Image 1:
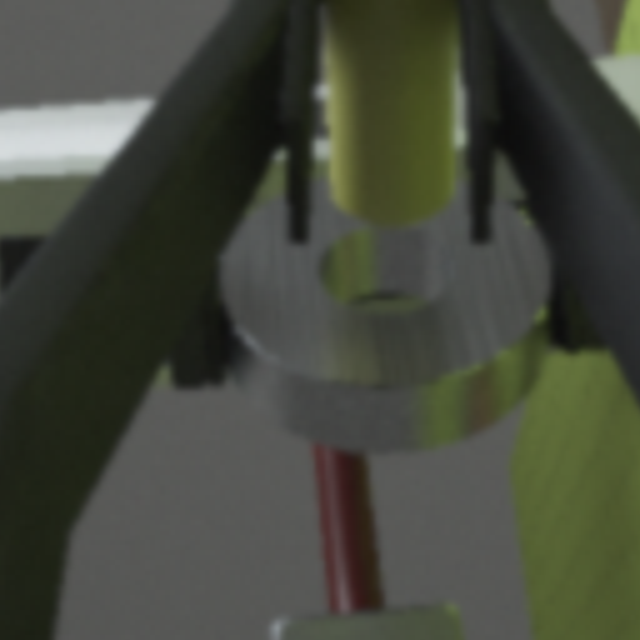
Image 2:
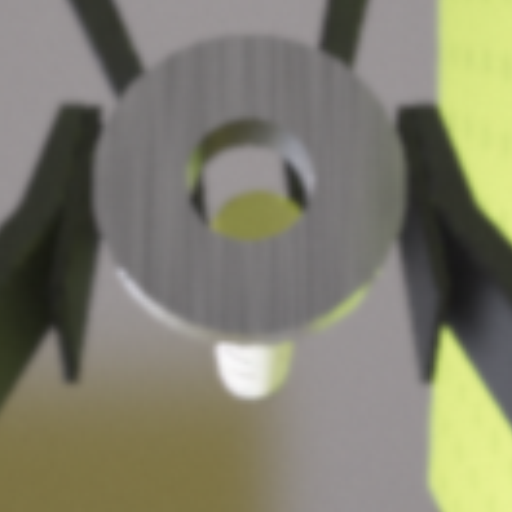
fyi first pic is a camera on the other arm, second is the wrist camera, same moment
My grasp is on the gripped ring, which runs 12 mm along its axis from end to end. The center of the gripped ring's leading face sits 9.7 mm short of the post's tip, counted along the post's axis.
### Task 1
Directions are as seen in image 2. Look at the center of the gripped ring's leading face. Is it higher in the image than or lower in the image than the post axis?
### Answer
higher
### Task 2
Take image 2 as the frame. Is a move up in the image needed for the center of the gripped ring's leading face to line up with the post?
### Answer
no
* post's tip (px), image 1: (393, 194)
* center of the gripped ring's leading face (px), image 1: (385, 268)
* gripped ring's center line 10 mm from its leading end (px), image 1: (386, 325)
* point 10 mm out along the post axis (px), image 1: (394, 256)
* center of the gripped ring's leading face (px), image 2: (249, 202)
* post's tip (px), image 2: (259, 236)
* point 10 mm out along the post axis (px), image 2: (259, 218)
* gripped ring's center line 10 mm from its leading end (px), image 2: (249, 182)
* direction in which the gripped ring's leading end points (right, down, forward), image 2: [-0.02, 0.35, 0.94]
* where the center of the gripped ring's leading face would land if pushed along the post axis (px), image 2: (249, 220)
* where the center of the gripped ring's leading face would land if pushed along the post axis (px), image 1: (384, 208)
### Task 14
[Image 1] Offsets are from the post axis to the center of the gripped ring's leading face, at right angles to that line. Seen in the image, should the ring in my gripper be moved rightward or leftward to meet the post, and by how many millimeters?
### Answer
Rightward, 1 mm
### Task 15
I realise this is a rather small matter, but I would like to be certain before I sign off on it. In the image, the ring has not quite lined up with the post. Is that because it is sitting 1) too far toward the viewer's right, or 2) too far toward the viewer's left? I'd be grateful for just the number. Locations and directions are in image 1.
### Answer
2
